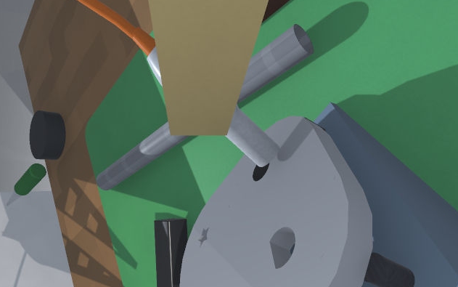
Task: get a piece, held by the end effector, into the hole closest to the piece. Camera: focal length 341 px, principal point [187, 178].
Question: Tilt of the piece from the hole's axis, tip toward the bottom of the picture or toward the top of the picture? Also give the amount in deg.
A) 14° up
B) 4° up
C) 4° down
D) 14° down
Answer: D

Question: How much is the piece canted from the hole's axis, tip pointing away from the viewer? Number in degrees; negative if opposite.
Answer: -7

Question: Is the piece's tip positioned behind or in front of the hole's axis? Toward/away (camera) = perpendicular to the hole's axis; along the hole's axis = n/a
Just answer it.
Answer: In front

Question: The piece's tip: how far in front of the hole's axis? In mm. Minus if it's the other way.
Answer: 6
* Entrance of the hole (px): [260, 168]
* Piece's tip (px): [269, 156]
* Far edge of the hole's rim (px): [255, 165]
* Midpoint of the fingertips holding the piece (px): [197, 104]
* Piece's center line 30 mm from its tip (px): [180, 74]
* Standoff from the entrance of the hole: 3 mm
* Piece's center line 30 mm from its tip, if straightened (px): [164, 101]
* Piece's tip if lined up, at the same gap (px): [253, 164]
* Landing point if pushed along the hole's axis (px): [277, 161]
